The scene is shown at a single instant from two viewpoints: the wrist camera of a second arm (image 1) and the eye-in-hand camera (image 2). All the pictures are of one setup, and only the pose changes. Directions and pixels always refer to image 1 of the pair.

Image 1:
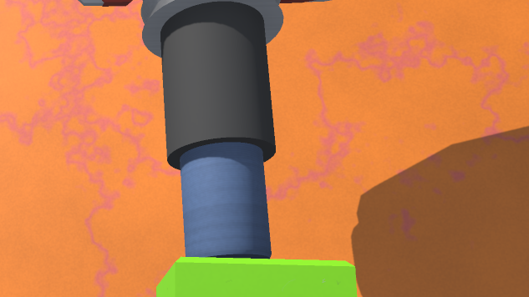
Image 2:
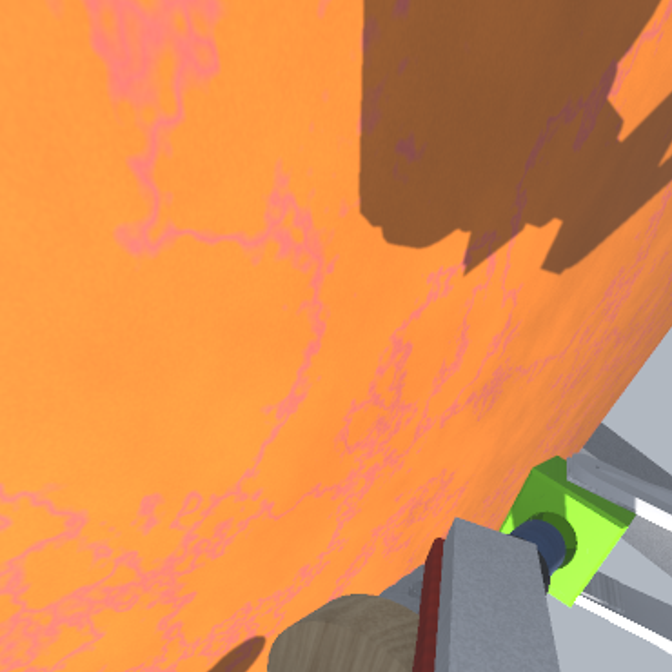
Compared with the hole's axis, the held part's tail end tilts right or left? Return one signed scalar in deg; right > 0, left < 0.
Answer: -3
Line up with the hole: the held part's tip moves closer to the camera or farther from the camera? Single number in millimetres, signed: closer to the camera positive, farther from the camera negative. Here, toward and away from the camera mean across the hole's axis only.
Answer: 0.8
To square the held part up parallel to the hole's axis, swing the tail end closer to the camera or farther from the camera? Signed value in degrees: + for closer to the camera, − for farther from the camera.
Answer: -1
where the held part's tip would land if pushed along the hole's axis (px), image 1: (228, 273)
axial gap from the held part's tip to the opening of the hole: 2.4 mm

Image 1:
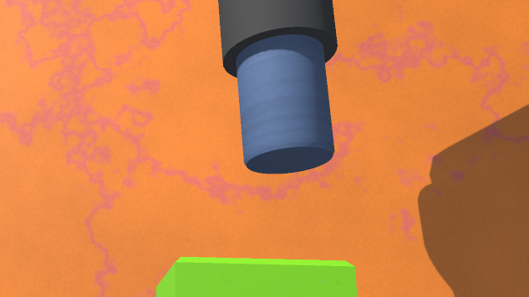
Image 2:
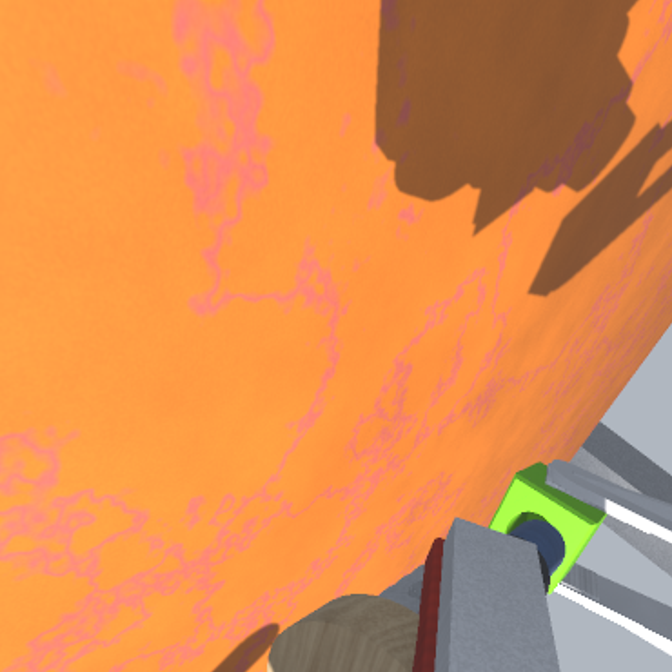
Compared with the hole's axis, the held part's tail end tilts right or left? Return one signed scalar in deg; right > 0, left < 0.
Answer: -3
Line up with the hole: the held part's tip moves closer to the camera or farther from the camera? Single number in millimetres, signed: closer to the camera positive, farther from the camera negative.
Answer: -4.5
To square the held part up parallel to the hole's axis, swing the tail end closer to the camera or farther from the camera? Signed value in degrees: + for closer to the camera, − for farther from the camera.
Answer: -1
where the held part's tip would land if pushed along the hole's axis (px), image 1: (293, 267)
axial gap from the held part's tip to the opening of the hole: 20.5 mm

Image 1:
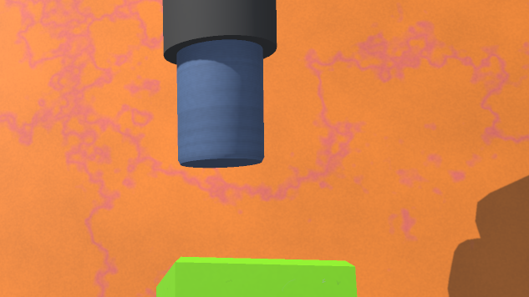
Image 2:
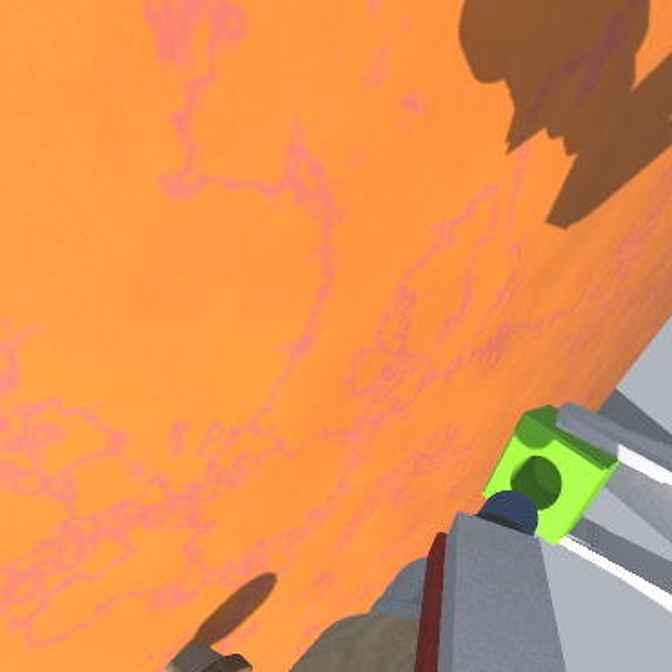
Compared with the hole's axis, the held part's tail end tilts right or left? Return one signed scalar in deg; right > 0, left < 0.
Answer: 0
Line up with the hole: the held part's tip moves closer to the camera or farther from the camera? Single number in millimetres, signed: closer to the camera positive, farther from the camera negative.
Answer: -3.6
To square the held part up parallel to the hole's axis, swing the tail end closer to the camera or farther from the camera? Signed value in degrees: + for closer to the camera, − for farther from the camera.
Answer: -12
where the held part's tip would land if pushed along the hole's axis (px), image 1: (222, 269)
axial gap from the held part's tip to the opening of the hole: 21.2 mm

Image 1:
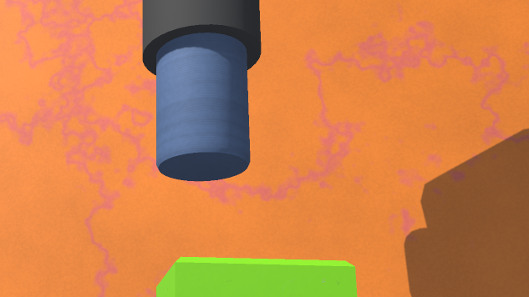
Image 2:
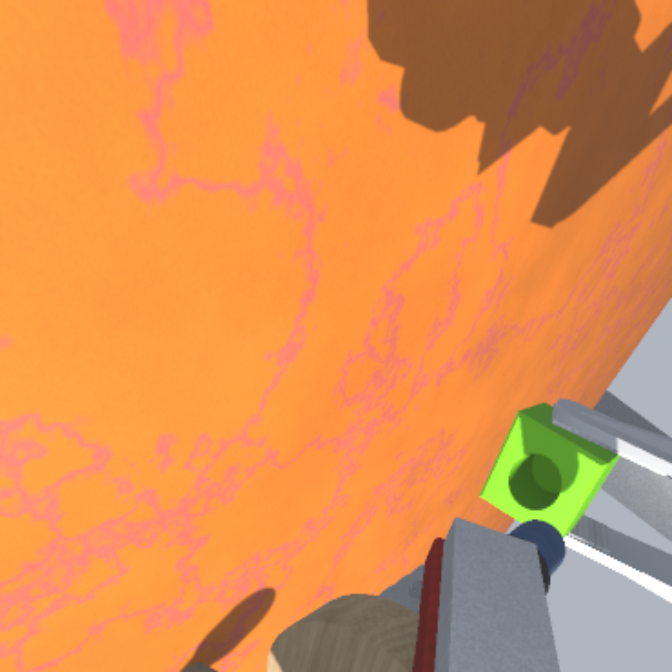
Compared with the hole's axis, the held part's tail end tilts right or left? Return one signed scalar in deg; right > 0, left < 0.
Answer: 0
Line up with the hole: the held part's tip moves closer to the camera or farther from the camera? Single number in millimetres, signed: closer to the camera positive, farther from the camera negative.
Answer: -15.0
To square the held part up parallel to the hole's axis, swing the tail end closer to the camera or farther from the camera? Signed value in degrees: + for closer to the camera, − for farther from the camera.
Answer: 0
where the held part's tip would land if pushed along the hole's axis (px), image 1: (203, 259)
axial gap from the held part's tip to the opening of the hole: 16.6 mm

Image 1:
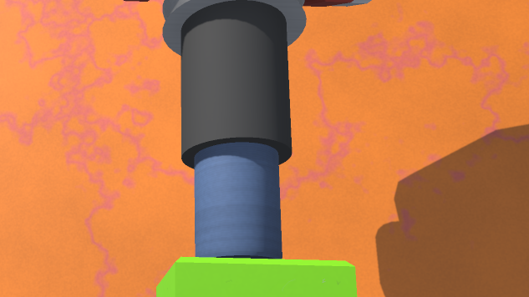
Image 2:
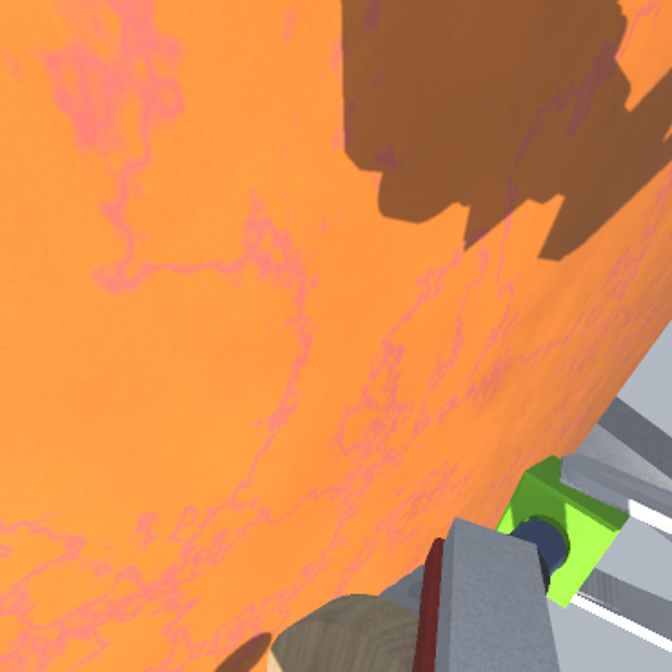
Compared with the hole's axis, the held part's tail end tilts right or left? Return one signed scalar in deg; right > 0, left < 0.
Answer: 0
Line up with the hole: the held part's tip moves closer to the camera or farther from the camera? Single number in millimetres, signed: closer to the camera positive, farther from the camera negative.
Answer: 0.0
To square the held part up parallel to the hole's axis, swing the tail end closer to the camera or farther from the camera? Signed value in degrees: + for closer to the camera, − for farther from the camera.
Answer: 0
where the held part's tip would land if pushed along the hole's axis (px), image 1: (238, 272)
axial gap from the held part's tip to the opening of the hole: 1.9 mm

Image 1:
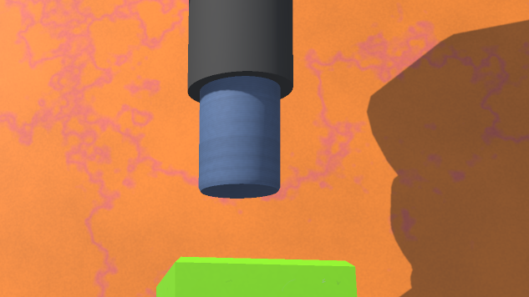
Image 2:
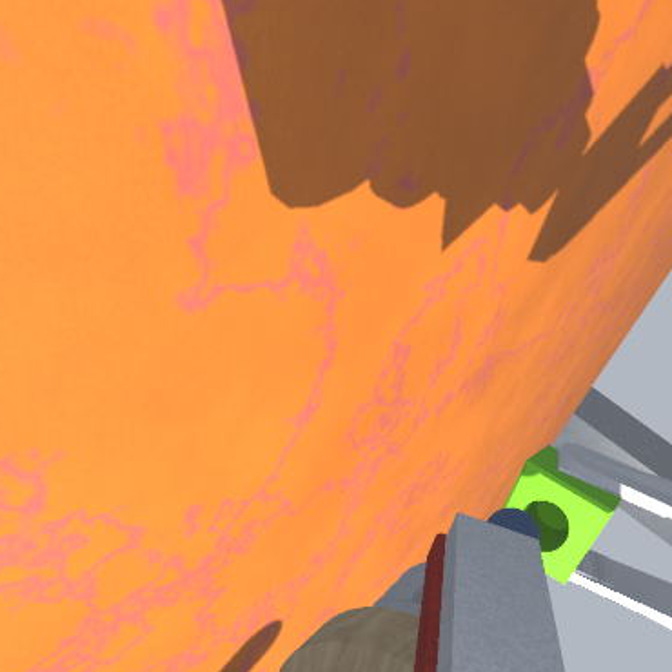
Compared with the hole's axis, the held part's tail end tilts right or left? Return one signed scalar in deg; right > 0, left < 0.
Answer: 2
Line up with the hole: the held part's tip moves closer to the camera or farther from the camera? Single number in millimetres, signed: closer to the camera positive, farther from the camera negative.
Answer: 5.1
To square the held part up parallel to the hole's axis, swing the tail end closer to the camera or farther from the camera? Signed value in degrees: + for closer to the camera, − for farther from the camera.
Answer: -5
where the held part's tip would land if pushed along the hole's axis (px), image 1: (241, 276)
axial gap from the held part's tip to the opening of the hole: 17.9 mm
